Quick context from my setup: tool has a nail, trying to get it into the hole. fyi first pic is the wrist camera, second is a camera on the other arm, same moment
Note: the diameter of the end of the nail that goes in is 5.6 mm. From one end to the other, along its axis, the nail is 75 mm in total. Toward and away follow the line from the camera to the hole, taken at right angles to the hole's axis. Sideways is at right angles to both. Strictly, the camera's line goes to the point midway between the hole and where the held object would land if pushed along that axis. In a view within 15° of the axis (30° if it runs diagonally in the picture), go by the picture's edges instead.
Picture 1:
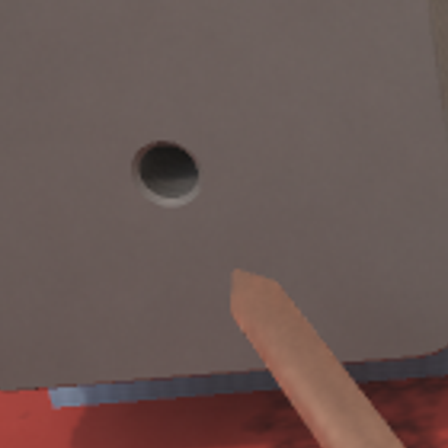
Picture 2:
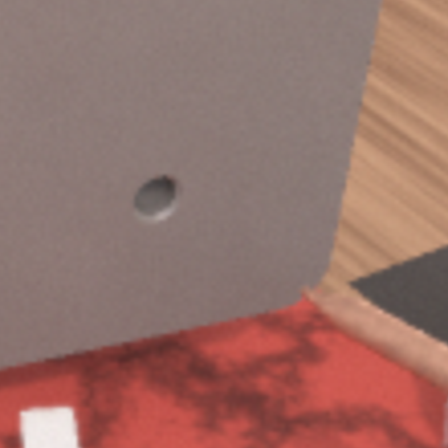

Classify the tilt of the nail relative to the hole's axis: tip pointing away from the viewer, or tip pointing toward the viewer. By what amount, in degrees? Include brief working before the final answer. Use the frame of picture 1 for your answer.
Tip at (236, 272)
30 mm back along its center line: (323, 393)
If it were straight, that would be at (172, 421)
The difference has a component of 69.7 px toward the viewer
At about 9.52 px/mm, that's 69.7 / 9.52 = 7.3 mm
Its back end leans asin(7.3 / 30) = 14° that way, so its tip points away from the viewer
So: 14° away
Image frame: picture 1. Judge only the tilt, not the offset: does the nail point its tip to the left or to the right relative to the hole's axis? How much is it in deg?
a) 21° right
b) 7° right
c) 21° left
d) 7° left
c
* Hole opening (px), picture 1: (167, 174)
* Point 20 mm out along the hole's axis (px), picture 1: (124, 247)
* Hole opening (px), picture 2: (157, 199)
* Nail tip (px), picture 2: (301, 289)
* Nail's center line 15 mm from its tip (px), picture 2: (390, 338)
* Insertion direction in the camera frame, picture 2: [-0.37, -0.57, 0.73]
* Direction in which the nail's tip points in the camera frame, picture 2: [-0.74, -0.44, 0.51]
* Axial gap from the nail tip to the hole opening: 23.3 mm
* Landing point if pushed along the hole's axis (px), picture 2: (227, 199)
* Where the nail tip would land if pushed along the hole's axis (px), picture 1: (274, 185)
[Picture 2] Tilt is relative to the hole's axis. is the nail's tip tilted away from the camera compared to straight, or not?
no
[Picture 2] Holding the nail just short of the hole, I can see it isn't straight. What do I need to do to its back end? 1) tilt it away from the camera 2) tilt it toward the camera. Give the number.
2
